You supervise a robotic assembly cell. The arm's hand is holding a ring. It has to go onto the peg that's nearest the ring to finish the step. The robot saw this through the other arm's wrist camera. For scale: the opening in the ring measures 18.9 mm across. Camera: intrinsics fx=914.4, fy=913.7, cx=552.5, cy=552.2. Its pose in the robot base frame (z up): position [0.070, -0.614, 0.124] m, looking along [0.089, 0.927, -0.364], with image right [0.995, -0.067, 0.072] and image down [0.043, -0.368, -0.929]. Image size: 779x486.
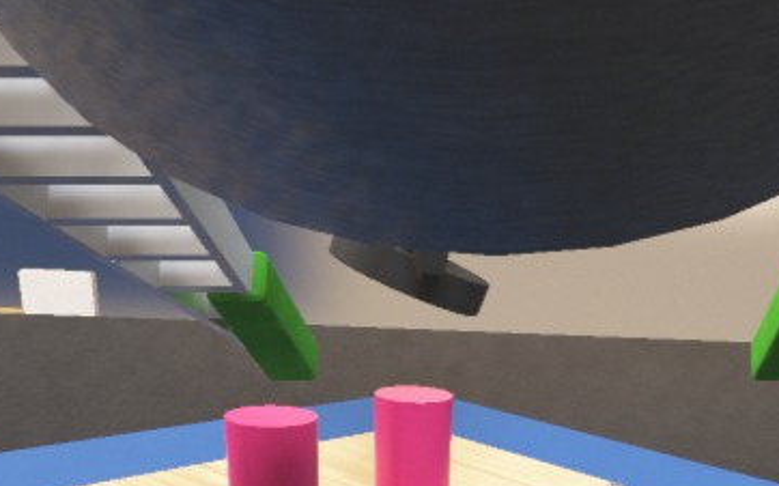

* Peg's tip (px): (414, 394)
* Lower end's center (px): (404, 283)
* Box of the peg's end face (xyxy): [374, 386, 452, 402]
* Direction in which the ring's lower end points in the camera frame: [-0.41, 0.86, 0.31]
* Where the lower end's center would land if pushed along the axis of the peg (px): (403, 397)
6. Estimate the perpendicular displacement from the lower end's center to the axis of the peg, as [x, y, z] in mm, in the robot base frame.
[2.1, 4.5, 0.0]
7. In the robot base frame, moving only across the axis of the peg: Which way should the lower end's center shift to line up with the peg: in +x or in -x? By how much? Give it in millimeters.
+x, 2.1 mm
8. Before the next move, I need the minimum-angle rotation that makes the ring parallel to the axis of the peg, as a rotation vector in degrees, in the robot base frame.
[0, -20, 0]
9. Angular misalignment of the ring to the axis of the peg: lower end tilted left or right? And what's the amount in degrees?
Left, 20.0°
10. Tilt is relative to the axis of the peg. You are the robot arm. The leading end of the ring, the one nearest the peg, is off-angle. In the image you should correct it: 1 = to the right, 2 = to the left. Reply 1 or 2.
1
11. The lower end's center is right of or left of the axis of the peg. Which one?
Left
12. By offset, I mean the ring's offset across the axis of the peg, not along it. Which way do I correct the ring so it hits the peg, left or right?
right
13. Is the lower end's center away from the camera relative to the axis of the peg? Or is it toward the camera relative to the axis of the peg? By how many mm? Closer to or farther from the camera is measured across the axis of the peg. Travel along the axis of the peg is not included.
Hard to tell from this view: probably between 8.0 mm toward and 2.0 mm away. I'd look again from closer, or from another side.
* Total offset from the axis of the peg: 5.0 mm
